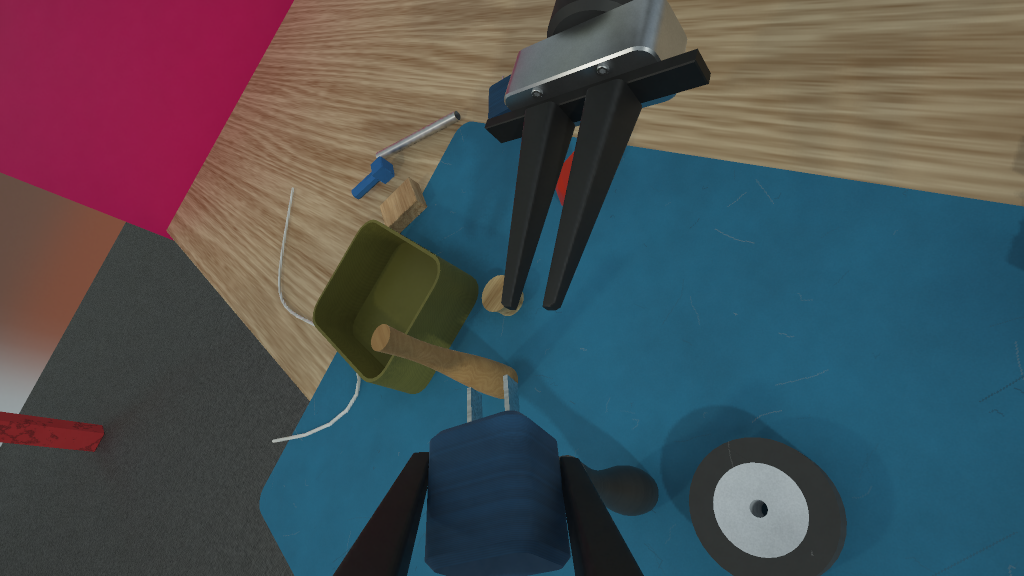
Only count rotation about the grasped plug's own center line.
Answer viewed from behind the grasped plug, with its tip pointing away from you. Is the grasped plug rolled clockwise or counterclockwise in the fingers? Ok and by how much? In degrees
31° counterclockwise
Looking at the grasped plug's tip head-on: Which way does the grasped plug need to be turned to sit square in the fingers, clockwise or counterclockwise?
Counterclockwise
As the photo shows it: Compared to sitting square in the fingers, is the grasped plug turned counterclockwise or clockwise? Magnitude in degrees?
31° counterclockwise
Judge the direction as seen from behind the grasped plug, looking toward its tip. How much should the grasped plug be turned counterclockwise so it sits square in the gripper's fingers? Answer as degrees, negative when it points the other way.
-31
